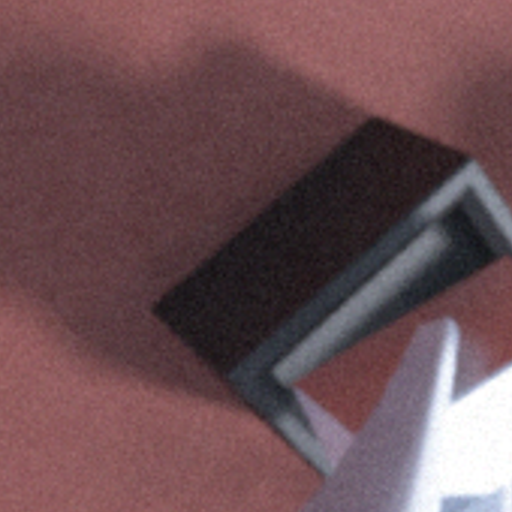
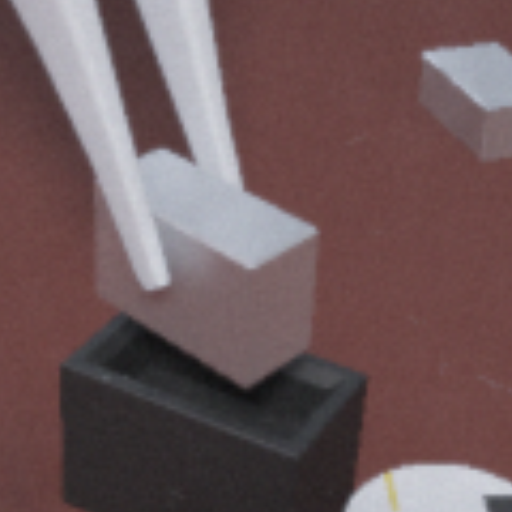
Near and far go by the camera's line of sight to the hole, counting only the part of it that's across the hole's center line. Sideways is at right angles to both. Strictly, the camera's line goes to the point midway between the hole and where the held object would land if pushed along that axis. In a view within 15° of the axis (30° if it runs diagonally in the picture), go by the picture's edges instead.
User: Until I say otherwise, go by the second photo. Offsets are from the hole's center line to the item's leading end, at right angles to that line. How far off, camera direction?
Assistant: 1.0 mm too far from the camera.

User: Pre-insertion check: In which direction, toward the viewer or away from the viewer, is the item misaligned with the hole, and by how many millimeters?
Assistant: Away from the viewer, 1.0 mm

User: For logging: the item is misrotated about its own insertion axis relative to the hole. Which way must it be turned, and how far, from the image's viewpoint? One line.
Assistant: counterclockwise 14 degrees

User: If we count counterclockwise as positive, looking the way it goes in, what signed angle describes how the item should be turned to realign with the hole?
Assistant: 14°

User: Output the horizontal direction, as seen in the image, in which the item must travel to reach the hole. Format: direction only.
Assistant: right

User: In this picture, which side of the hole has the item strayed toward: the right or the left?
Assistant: It has strayed toward the left.

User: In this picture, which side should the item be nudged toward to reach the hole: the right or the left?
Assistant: It should be nudged toward the right.
